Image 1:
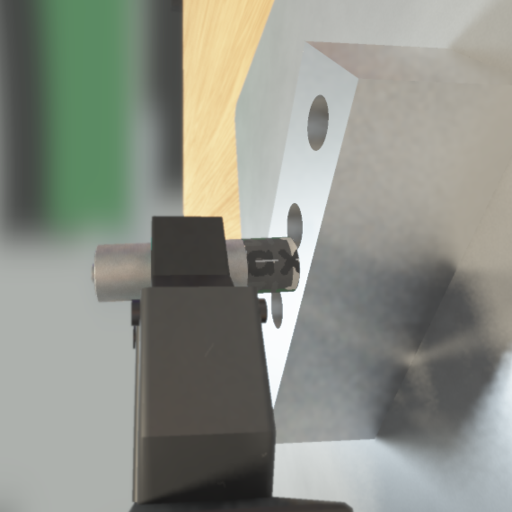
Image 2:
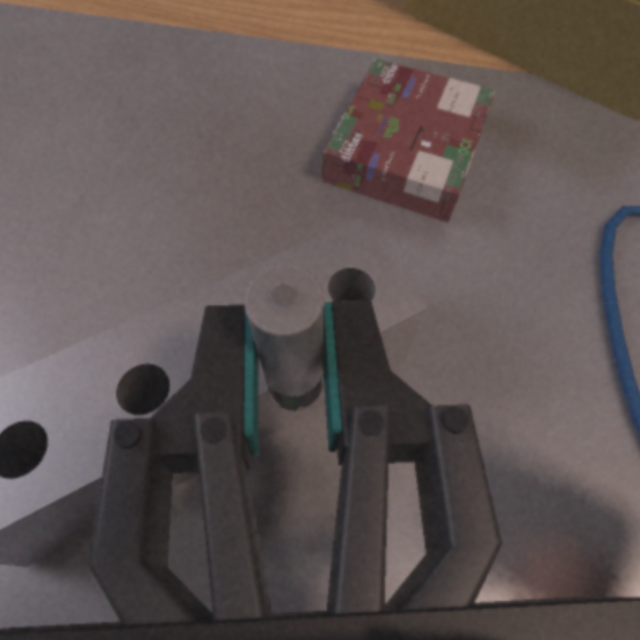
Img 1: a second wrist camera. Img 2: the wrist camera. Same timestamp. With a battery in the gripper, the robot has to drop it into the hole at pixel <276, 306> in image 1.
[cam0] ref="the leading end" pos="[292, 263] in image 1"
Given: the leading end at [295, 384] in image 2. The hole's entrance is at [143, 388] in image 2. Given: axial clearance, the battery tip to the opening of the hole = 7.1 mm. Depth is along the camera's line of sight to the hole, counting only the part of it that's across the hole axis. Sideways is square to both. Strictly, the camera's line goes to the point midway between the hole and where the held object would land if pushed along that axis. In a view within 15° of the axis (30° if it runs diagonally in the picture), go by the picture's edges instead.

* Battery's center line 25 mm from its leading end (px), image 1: [196, 268]
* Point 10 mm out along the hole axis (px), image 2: [133, 375]
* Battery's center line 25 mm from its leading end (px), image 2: [290, 349]
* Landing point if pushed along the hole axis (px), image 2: [295, 393]
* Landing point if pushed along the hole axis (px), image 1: [318, 263]
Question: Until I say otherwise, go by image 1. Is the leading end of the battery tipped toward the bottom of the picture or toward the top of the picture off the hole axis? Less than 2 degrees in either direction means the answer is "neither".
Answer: Up
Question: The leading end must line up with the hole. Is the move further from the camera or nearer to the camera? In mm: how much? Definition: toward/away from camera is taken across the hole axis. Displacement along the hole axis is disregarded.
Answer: 39.9 mm further
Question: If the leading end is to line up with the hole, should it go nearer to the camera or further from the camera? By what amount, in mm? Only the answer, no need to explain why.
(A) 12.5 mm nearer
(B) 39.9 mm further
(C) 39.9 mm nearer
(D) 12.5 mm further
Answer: B
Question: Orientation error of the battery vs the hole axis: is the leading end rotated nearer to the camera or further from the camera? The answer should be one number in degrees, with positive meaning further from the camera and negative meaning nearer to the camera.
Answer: -1
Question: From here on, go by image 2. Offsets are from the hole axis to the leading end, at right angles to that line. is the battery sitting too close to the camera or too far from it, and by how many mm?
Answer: too close to the camera, 18.6 mm
